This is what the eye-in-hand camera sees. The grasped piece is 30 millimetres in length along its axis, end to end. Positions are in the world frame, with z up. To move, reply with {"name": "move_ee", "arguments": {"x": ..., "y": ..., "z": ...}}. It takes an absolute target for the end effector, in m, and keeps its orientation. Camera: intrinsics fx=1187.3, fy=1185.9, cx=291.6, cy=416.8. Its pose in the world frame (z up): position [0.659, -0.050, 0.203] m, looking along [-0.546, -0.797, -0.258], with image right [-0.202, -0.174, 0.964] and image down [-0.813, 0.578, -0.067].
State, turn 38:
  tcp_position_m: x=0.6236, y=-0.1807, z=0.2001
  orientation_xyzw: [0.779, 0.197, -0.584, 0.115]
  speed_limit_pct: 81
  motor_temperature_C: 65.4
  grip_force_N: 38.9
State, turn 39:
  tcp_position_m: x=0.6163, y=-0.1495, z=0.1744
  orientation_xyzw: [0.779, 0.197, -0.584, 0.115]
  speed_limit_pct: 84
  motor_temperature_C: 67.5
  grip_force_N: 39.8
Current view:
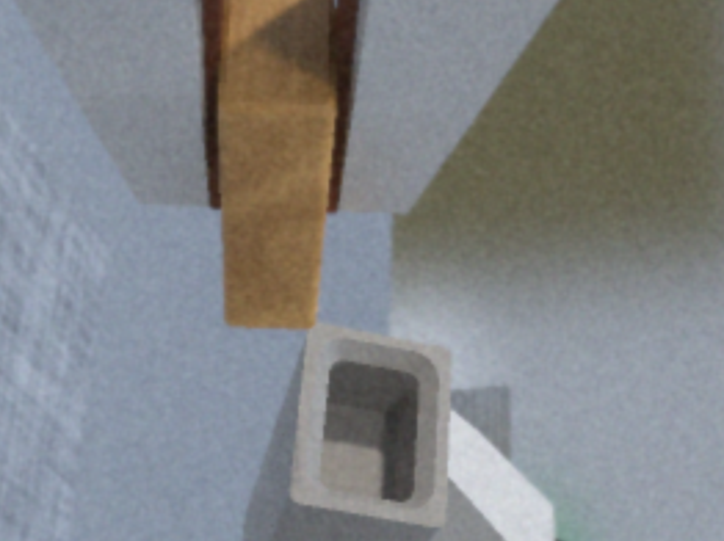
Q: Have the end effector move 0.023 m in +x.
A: {"name": "move_ee", "arguments": {"x": 0.6393, "y": -0.1495, "z": 0.1744}}
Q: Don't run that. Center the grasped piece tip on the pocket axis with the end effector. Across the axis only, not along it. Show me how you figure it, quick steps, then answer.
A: Now at x=0.6163, y=-0.1495, z=0.1744
Move by x=-0.0088, y=0.0057, z=0.0125
x: 0.6163 - 0.0088 = 0.6075
y: -0.1495 + 0.0057 = -0.1438
z: 0.1744 + 0.0125 = 0.1869
So: {"name": "move_ee", "arguments": {"x": 0.6075, "y": -0.1438, "z": 0.1869}}
